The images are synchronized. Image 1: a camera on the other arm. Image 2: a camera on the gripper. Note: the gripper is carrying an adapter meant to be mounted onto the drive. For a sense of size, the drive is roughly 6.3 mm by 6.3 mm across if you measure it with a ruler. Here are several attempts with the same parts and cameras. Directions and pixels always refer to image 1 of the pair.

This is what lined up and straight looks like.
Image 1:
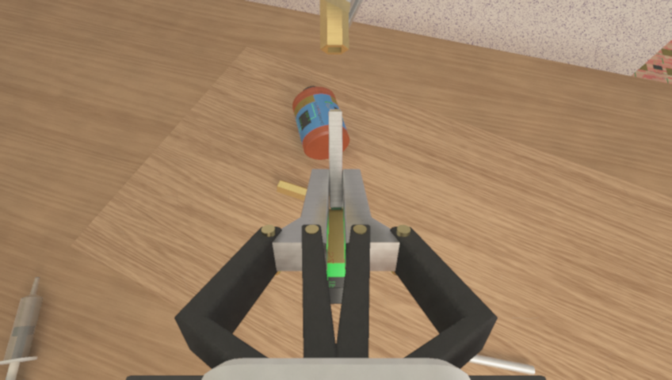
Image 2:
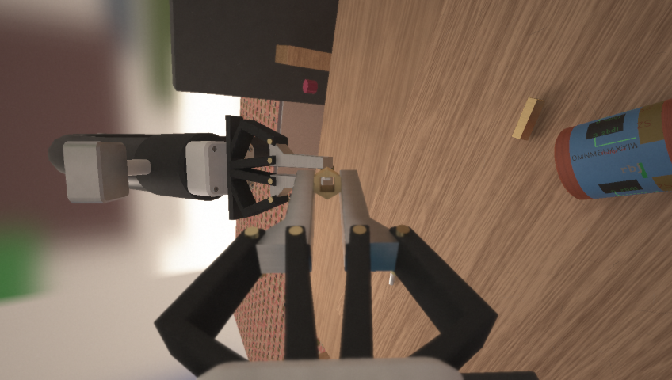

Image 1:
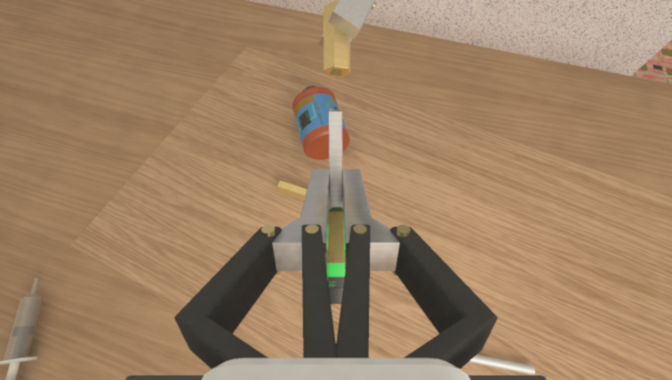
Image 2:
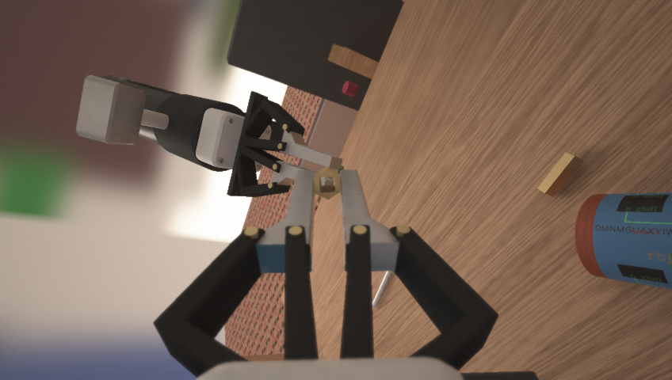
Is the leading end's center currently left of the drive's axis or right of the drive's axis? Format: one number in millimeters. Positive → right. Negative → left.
1.2

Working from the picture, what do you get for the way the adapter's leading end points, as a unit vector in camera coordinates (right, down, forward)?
[0.01, 1.00, -0.04]

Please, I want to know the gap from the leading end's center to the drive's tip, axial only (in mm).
18.1 mm

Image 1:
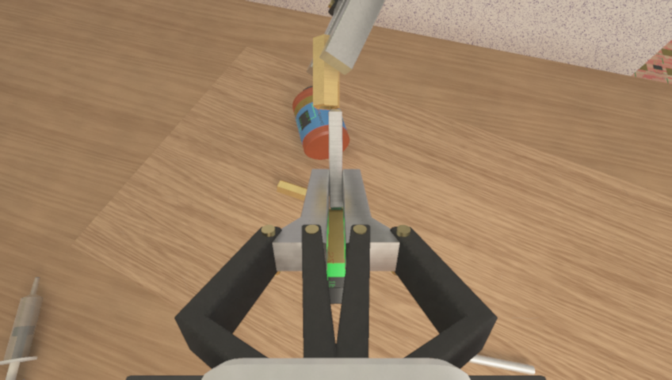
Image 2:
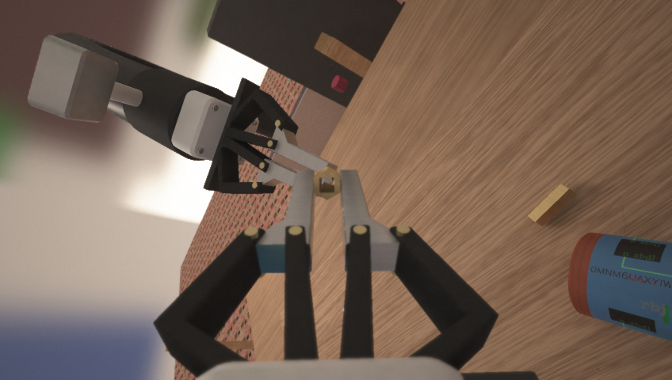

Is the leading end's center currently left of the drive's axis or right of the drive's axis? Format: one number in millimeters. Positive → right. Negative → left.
-4.2

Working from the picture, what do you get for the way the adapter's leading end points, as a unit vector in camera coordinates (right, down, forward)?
[-0.01, 1.00, 0.07]

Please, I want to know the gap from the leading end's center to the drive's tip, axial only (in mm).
1.2 mm

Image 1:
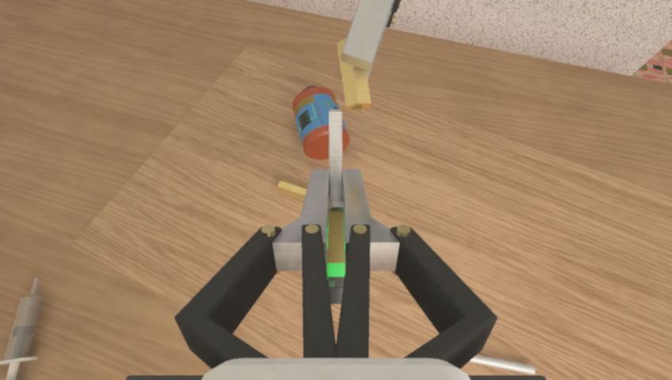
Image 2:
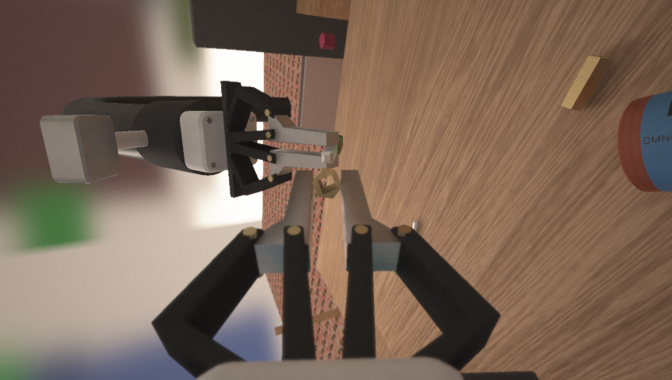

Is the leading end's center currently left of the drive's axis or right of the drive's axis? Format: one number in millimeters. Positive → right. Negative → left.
11.4

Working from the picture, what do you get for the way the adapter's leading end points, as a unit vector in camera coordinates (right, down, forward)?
[0.14, 0.99, -0.03]

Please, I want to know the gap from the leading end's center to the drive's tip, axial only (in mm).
1.2 mm

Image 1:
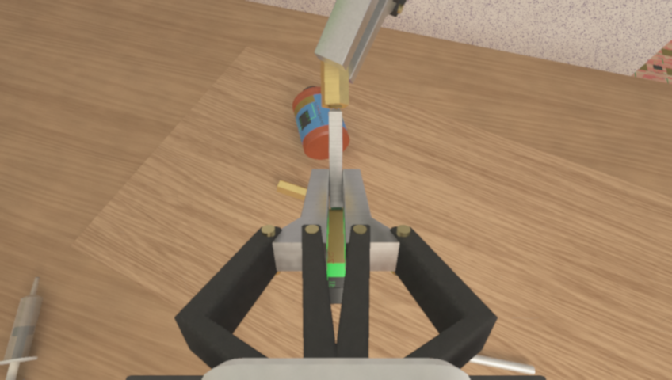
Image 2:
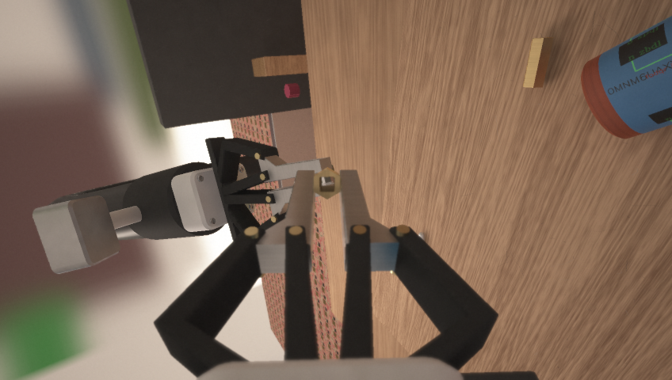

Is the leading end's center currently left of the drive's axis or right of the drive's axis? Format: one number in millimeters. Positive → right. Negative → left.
-0.1

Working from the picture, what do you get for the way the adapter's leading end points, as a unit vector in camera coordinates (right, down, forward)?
[0.02, 1.00, 0.06]

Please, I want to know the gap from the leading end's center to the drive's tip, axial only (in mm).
1.6 mm
